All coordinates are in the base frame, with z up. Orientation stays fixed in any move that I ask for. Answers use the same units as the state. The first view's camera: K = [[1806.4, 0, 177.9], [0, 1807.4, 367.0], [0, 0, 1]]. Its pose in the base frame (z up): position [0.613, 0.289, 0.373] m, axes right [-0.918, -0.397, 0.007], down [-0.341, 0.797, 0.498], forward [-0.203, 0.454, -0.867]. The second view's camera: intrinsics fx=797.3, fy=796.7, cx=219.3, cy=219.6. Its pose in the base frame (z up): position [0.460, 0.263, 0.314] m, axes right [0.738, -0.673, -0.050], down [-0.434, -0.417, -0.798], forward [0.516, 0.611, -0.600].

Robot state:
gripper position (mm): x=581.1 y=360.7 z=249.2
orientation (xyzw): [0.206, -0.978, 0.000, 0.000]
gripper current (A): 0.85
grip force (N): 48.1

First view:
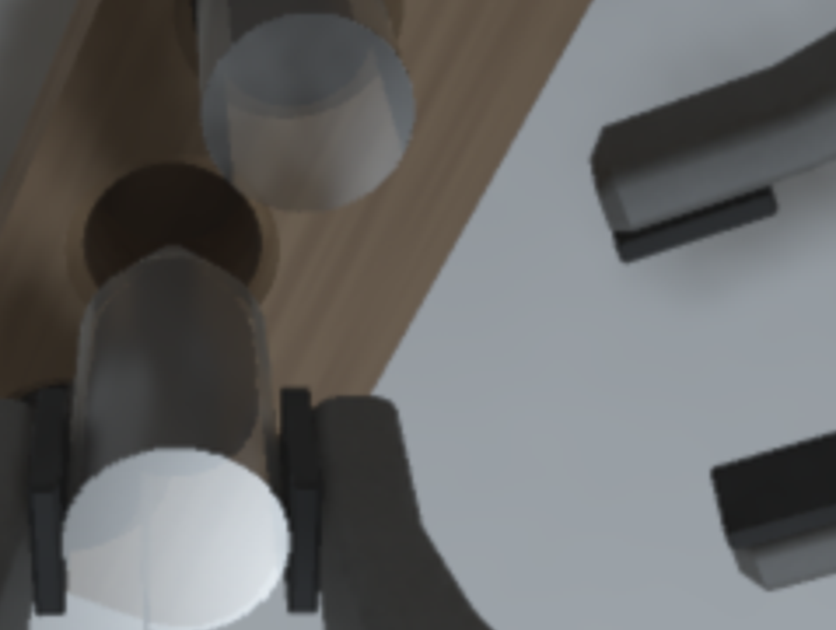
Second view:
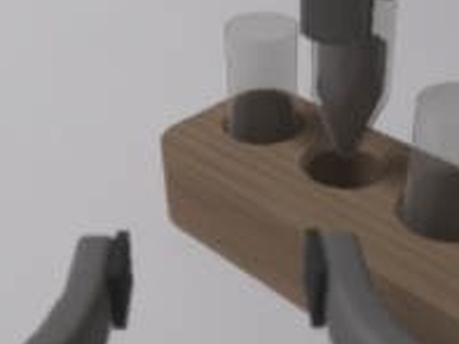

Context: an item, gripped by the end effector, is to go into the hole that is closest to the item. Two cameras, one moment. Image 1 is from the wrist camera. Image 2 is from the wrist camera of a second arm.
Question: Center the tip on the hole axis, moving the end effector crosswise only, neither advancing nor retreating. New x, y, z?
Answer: x=581.1 y=360.7 z=249.2

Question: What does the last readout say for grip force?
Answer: 48.1 N

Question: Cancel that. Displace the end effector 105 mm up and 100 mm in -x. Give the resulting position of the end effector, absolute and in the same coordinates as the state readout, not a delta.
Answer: x=481.1 y=360.7 z=354.2
